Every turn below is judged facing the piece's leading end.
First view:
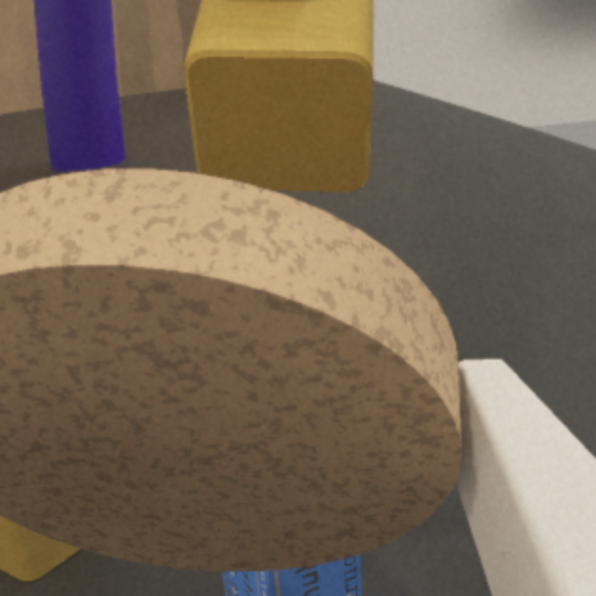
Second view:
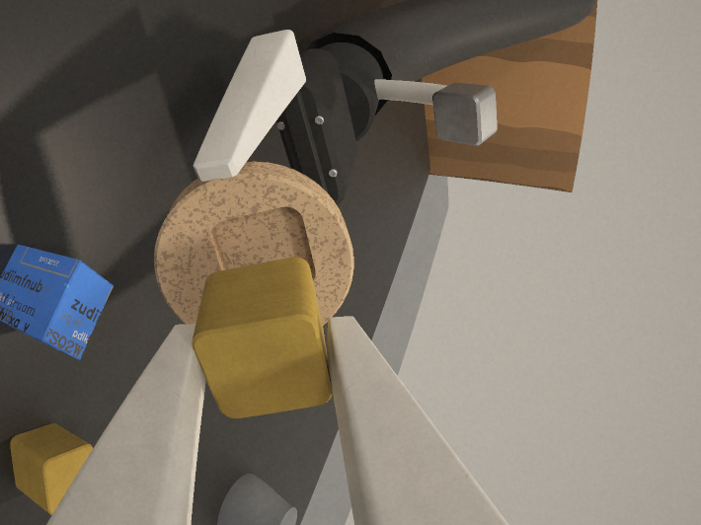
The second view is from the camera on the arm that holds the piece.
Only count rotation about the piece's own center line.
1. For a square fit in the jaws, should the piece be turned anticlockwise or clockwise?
anticlockwise

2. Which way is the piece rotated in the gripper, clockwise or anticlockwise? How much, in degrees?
clockwise, 10°

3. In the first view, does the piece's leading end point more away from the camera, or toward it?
toward
